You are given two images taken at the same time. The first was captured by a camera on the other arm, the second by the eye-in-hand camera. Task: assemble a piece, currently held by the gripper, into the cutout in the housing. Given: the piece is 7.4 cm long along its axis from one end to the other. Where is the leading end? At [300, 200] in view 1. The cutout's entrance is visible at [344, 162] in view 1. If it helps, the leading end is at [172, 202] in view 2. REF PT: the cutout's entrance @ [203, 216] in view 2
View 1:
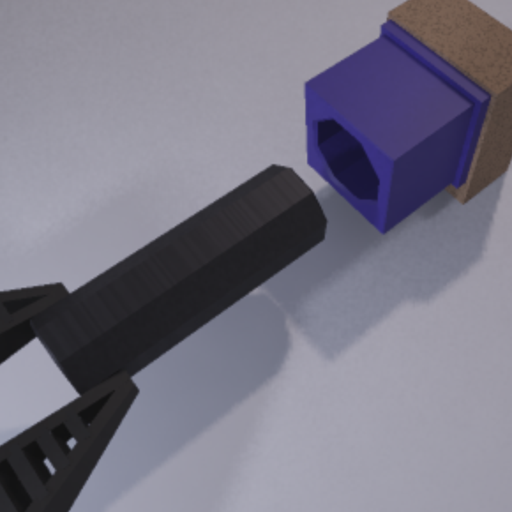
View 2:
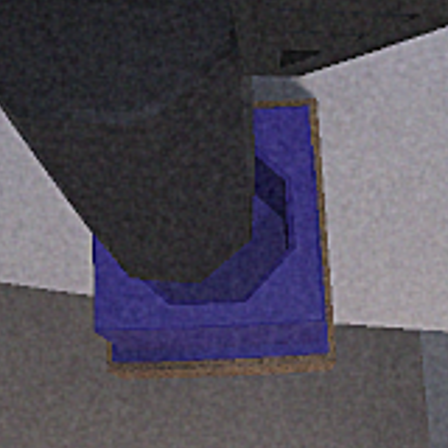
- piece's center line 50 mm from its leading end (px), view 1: [144, 305]
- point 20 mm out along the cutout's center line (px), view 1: [291, 199]
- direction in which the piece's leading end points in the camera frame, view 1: [0.76, -0.54, 0.37]
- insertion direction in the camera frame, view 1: [0.75, -0.55, 0.37]
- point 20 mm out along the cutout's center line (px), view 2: [194, 185]
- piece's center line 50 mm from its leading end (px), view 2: [129, 81]
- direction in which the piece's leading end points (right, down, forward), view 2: [-0.04, 0.44, 0.90]
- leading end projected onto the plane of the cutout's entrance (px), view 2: [183, 230]
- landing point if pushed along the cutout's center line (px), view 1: [352, 164]
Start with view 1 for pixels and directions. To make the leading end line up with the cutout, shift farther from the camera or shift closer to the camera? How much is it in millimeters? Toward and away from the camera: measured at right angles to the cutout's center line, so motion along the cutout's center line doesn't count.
farther, 4 mm
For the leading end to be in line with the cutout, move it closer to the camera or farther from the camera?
farther
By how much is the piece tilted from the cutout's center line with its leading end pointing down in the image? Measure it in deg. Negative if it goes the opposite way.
+1
